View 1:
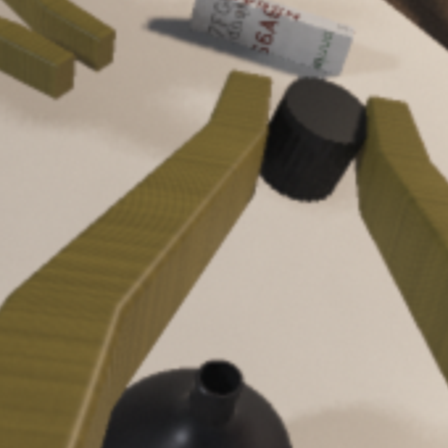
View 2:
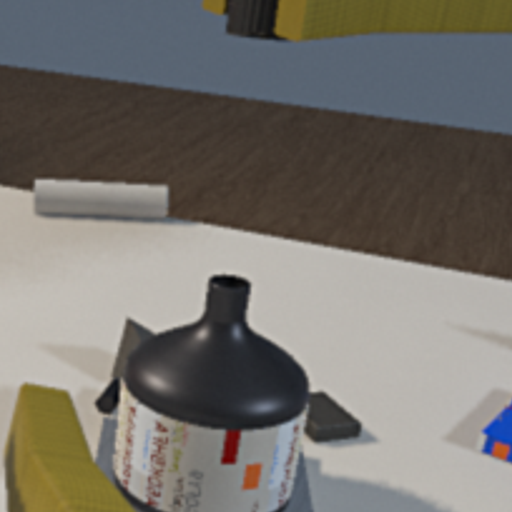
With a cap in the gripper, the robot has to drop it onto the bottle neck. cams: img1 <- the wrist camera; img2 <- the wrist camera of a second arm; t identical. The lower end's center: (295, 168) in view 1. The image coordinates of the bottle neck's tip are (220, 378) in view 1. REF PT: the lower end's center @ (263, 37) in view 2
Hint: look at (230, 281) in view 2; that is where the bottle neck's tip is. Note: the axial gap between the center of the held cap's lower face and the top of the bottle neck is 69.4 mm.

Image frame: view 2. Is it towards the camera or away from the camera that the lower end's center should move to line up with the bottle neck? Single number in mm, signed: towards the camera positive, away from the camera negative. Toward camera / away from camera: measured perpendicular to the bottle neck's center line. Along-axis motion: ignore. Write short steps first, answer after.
View 2: lower end at (263, 37), bottle neck at (230, 281)
View 1: lower end at (295, 168), bottle neck at (220, 378)
Let g be the gap along the axis, d the offset away from view 2's camera, and s the offset to the right in view 2
s ≈ -0.7 mm
In view 2 it looks 65.3 mm out along the axis: 0.94 g + 0.35 d = 65.3
In view 1 it looks 1.0 mm across the axis (right is positive): 0.83 d - 0.55 s = 1.0
Solving: g = 69.2 mm, d = 0.7 mm
=> +0.7
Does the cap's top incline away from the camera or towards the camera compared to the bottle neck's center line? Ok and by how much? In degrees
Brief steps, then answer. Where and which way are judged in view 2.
If it were straight, the cap would be seen about 83° from end-on
It's seen about 94° from end-on
Its top leans 94 - 83 = 11° away from the camera, so its lower end points towards the camera
=> 11 deg away
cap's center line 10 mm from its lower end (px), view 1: (313, 137)
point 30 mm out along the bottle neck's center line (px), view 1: (248, 294)
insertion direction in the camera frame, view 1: [-0.31, 0.84, 0.44]
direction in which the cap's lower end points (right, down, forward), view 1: [-0.43, 0.73, 0.53]
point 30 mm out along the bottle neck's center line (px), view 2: (244, 182)
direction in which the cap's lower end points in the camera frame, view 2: [-0.11, 0.96, 0.27]
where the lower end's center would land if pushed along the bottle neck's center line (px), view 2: (227, 280)
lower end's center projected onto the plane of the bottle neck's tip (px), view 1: (224, 378)
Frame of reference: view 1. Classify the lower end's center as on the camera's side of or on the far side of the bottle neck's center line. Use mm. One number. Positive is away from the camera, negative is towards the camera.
+0.2
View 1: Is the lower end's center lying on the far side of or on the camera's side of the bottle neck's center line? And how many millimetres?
0.2 mm to the far side
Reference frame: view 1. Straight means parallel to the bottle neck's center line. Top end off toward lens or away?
toward
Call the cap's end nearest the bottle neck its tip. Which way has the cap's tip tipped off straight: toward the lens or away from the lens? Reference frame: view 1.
Away from the lens, by 7°.
